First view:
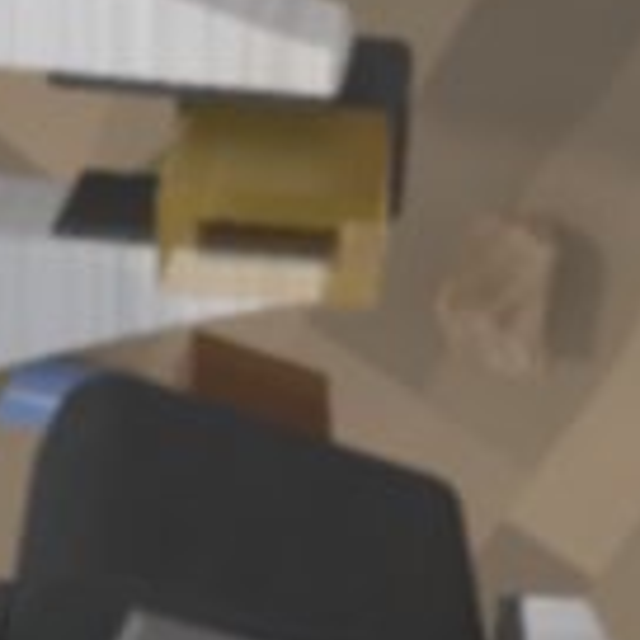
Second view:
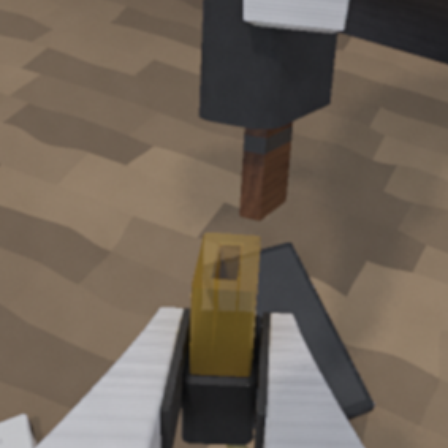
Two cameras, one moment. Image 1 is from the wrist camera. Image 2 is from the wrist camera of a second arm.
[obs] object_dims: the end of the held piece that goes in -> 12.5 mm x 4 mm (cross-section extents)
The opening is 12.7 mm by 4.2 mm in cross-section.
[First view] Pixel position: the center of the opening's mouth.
[269, 247]
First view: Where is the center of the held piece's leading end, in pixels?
[252, 368]
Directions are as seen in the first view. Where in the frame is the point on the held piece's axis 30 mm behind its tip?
[255, 583]
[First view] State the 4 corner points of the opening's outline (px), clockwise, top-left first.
[198, 222], [340, 232], [338, 272], [198, 263]
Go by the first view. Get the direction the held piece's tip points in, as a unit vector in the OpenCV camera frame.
[-0.18, -0.46, 0.87]
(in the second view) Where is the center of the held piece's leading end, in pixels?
[263, 209]
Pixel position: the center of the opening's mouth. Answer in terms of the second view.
[228, 259]
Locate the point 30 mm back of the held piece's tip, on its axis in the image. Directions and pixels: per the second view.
[276, 42]
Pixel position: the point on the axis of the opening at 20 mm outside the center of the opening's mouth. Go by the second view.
[233, 163]
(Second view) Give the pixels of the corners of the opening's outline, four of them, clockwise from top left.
[220, 242], [241, 243], [237, 278], [213, 277]
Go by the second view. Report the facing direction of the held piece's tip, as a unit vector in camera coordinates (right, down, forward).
[-0.10, 0.94, 0.32]
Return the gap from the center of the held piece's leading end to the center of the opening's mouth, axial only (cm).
1.1 cm
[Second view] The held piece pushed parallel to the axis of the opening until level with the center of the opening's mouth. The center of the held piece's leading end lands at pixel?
[259, 261]
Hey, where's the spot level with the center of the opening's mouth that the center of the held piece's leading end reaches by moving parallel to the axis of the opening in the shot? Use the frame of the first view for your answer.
[266, 304]
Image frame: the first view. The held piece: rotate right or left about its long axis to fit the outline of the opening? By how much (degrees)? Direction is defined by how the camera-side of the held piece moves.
Left, 22 degrees
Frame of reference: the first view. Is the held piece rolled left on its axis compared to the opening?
No
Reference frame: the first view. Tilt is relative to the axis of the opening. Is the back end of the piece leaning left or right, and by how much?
Right, 7°
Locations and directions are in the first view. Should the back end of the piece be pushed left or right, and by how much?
Left, 7°
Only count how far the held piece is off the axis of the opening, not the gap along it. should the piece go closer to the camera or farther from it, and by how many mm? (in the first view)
closer to the camera, 6 mm
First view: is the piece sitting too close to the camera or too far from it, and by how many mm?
too far from the camera, 6 mm
